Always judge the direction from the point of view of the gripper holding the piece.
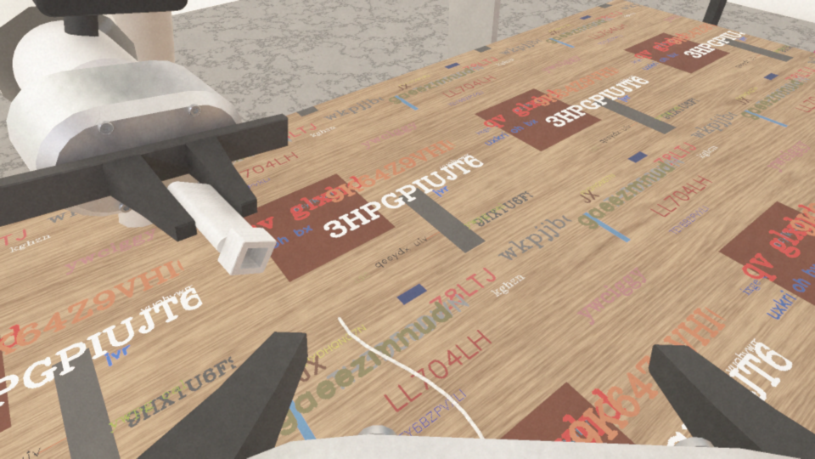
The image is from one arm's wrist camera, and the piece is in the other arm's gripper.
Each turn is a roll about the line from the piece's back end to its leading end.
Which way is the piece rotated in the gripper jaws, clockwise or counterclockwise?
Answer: Counterclockwise
